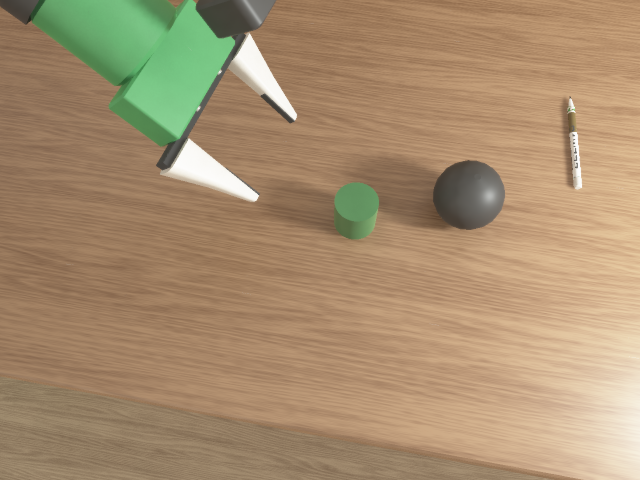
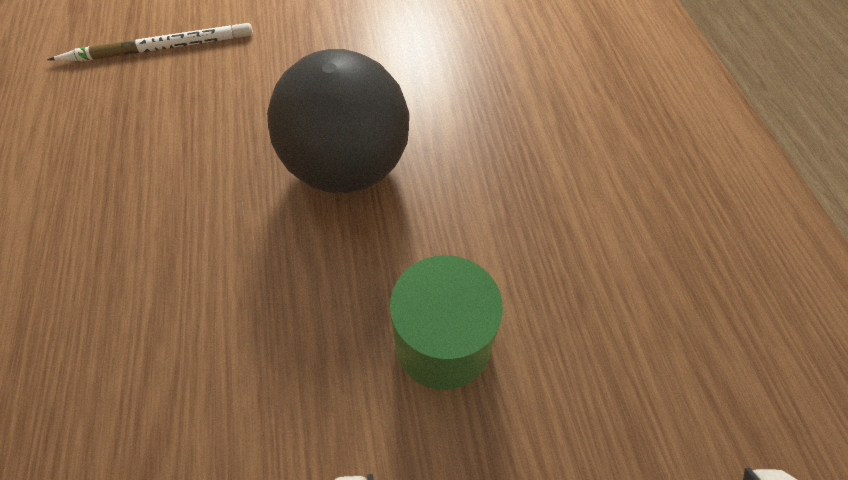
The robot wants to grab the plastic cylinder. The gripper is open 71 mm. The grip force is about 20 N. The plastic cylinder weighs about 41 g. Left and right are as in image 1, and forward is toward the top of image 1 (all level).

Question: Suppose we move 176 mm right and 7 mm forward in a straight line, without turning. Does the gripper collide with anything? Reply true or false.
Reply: false
